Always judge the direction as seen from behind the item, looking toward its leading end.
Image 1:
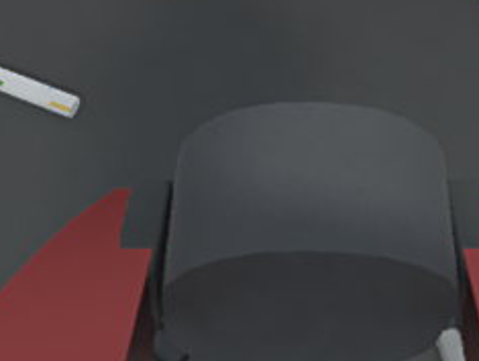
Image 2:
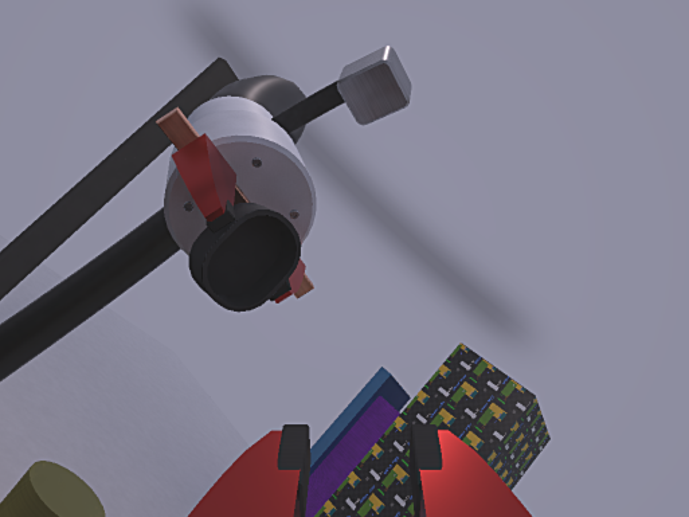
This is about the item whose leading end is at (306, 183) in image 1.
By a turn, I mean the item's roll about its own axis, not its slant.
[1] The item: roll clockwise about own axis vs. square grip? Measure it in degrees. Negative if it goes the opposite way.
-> 5
